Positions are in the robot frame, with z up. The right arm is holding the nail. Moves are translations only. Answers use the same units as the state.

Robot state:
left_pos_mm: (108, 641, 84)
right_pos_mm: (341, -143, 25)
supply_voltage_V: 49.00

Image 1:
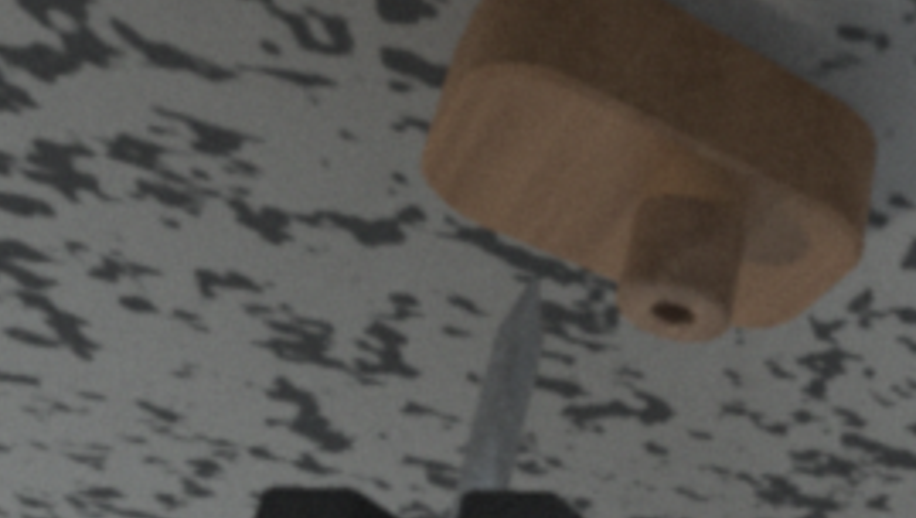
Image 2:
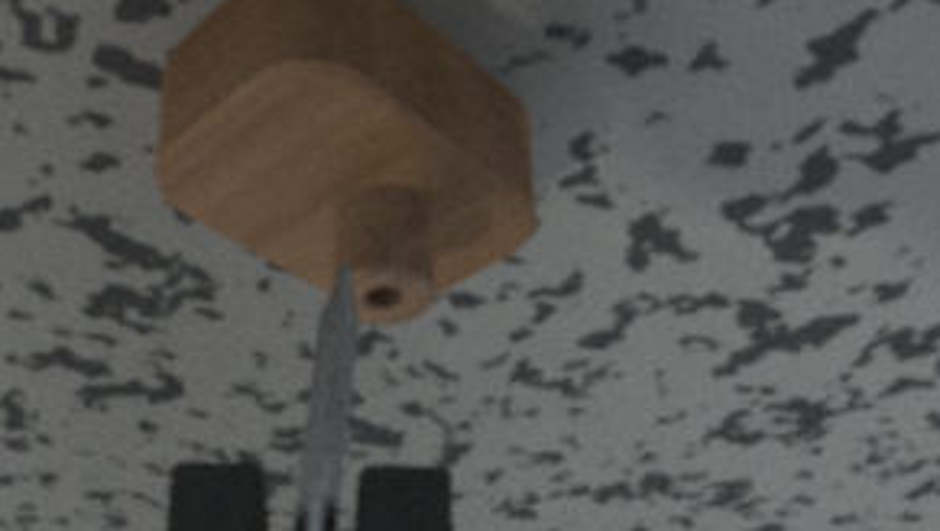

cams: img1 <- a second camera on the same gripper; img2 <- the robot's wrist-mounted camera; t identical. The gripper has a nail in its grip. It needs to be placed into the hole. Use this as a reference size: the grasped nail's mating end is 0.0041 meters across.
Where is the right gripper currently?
(341, -143, 25)
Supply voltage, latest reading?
49.00 V
